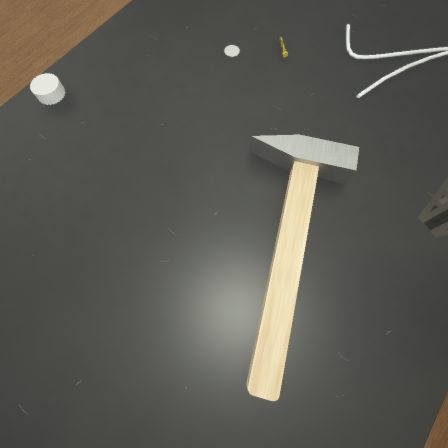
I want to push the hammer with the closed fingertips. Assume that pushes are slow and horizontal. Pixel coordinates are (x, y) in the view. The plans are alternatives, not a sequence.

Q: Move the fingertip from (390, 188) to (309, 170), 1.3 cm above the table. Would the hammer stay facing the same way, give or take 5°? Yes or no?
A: Yes

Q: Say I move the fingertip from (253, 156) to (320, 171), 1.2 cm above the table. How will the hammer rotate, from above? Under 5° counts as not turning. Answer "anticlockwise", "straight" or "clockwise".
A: straight

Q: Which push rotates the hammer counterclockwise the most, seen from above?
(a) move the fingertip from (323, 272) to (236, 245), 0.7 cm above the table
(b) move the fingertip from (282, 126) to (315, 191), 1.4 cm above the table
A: (b)
